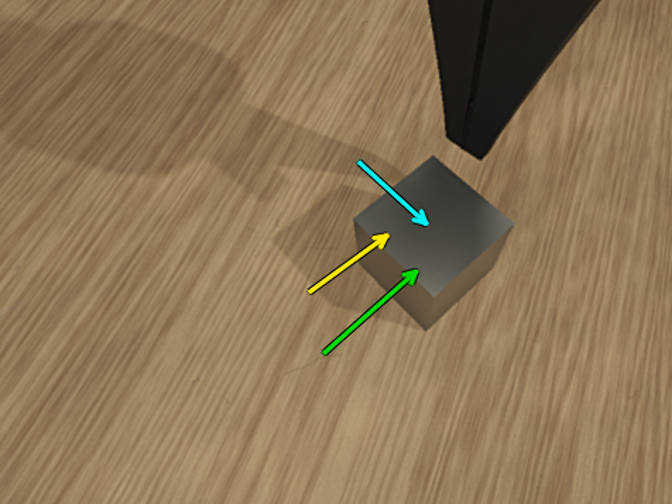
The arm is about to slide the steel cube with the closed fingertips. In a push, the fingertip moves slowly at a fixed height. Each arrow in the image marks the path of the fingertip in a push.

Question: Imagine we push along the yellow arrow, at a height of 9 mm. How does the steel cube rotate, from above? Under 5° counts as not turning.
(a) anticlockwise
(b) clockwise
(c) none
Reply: b
